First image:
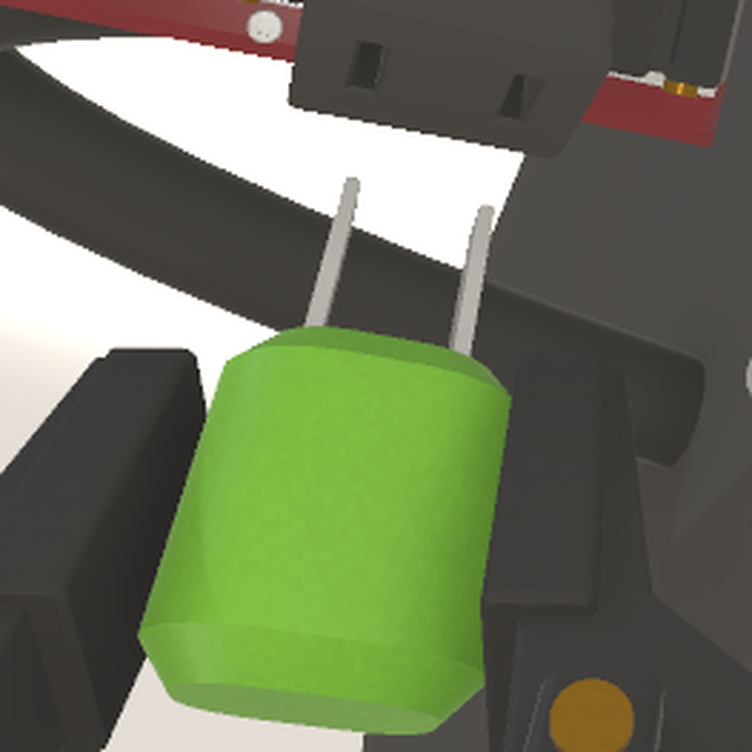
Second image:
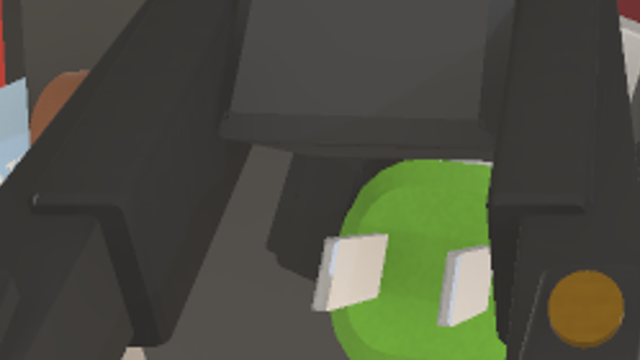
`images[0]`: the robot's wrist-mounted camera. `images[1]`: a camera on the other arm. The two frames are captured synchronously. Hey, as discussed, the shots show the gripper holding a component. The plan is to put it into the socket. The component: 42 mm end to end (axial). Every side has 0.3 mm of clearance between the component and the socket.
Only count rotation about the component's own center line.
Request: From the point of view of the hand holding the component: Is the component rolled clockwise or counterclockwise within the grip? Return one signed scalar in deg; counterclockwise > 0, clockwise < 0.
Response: -15.4
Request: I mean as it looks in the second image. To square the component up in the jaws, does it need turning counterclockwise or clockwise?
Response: clockwise
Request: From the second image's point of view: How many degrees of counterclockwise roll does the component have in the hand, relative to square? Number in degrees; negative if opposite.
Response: +15.4
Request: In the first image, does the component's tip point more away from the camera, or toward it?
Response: away
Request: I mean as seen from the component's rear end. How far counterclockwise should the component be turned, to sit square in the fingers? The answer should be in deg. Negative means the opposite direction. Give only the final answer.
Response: +15.4
